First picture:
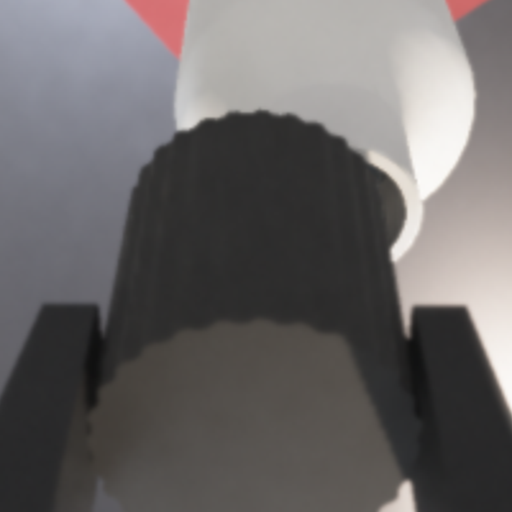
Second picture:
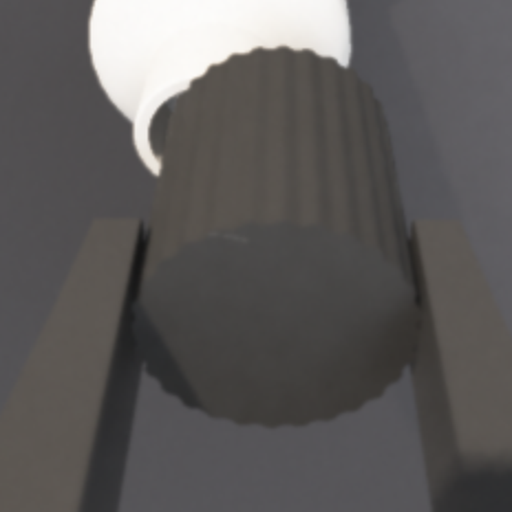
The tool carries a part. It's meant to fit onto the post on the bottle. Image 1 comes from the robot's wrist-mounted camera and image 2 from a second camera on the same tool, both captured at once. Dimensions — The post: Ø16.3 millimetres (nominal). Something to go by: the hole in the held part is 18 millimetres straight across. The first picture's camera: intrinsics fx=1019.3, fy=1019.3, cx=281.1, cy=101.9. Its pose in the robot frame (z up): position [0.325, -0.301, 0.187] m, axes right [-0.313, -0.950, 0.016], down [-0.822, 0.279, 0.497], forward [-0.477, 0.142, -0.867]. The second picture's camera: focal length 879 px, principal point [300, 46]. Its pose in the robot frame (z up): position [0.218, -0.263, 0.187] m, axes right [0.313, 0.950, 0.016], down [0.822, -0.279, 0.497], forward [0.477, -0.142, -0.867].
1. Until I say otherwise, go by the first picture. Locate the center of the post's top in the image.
[335, 216]
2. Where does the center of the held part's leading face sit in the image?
[256, 218]
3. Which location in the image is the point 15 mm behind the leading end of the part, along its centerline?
[255, 330]
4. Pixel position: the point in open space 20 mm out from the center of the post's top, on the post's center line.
[352, 371]
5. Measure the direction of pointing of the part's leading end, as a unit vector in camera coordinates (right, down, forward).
[-0.02, -0.50, 0.86]
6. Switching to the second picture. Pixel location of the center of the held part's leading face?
[278, 140]
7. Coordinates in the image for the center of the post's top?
[209, 138]
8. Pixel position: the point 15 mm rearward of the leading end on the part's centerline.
[277, 234]
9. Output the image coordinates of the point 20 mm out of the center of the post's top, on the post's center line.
[193, 270]
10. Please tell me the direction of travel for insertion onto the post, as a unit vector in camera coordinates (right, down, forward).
[-0.02, -0.50, 0.87]
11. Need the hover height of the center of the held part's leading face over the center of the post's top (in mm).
0.4
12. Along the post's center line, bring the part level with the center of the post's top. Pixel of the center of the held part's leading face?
[278, 138]
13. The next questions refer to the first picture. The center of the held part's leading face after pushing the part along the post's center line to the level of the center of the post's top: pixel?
[256, 216]
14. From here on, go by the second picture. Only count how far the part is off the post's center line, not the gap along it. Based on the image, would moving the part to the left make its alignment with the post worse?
No
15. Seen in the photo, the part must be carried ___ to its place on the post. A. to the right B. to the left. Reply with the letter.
B
